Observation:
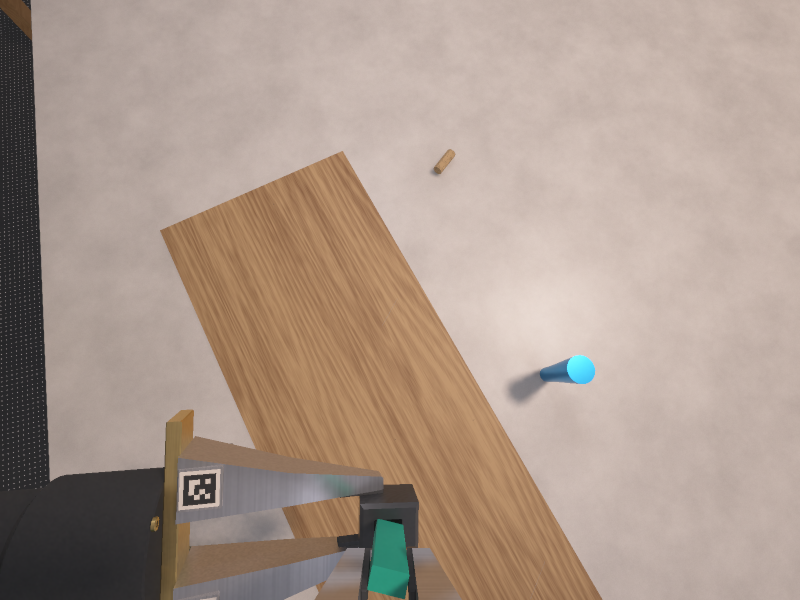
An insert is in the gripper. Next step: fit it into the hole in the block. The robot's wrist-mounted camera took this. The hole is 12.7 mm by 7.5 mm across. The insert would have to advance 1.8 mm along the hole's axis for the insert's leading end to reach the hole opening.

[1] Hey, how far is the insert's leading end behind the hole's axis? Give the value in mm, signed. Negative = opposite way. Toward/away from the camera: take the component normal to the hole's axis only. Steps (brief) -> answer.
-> Tip at (388, 530), hole at (388, 528)
Gap along the axis ≈ 1.8 mm
Pushed straight in, it lands at (388, 528)
Its miss has a component of 0.3 px toward the viewer
Scale that way ≈ 2.18 px/mm
Offset = 0.3 / 2.18 = 0.1 mm
Final answer: -0.1

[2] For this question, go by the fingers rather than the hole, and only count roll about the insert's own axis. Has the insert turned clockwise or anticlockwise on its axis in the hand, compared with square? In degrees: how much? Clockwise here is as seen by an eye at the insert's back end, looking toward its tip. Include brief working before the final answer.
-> Across its tip, its midline runs from (375, 526) to (401, 533)
Square in the fingers, that would run from (375, 530) to (402, 530)
So it's rolled about 12° clockwise
Final answer: 12° clockwise

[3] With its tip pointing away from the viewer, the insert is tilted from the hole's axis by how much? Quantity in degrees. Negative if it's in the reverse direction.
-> 15

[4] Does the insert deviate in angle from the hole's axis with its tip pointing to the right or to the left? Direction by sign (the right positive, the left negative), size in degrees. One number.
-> 3

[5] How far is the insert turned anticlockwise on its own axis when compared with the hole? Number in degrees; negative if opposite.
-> -12
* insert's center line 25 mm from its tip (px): (388, 549)
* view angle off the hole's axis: 29°
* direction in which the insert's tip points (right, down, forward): [-0.01, 0.27, 0.96]
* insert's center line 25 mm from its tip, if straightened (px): (394, 565)
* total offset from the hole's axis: 0.1 mm
